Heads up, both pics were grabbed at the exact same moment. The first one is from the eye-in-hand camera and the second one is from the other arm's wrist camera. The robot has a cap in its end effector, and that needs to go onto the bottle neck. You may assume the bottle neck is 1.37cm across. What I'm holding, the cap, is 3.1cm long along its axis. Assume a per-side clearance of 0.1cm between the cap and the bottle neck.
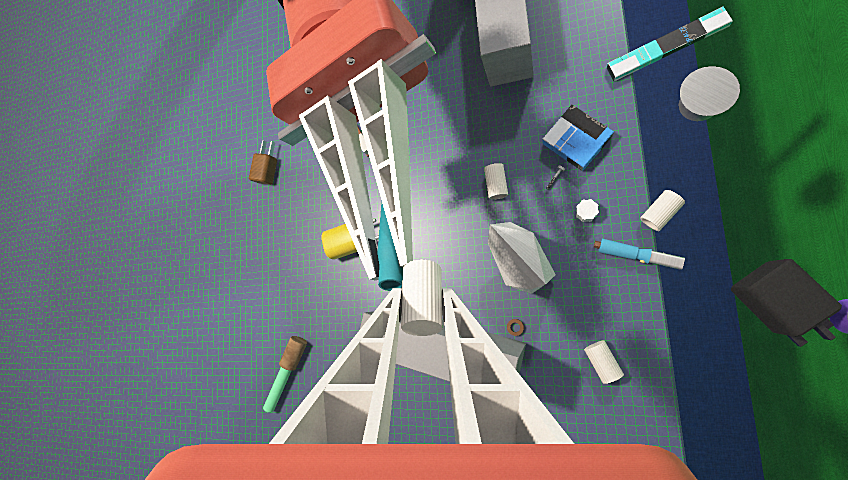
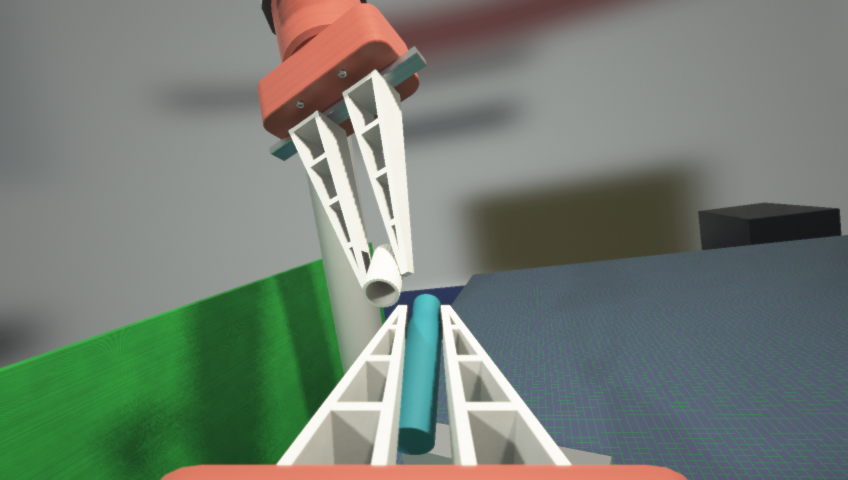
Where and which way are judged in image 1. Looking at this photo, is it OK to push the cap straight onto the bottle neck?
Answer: No. Shift the cap 16.0 mm left and 17.9 mm to the far side. Then push it straight on.

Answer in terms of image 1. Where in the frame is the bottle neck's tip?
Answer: (390, 285)

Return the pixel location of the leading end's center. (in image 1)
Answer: (422, 269)

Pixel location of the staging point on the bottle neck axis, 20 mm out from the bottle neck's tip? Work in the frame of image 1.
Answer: (389, 320)

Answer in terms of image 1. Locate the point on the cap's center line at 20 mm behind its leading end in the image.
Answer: (422, 306)

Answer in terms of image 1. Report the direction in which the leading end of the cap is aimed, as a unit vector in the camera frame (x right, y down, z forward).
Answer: [0.00, -0.82, 0.57]

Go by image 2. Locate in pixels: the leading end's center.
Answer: (380, 293)

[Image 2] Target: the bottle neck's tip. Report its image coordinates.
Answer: (427, 304)

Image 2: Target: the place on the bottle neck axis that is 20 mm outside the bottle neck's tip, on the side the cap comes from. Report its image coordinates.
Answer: (429, 279)

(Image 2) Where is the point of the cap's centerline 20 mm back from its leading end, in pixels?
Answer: (387, 269)

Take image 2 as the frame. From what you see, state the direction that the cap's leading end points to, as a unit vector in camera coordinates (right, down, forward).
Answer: [-0.09, 0.54, -0.84]

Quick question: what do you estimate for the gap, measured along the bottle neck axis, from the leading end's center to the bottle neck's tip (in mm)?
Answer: 0.2 mm

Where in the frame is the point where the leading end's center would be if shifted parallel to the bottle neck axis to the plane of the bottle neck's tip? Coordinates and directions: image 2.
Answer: (380, 293)

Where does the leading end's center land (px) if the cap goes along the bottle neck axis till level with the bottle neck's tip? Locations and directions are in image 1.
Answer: (422, 269)
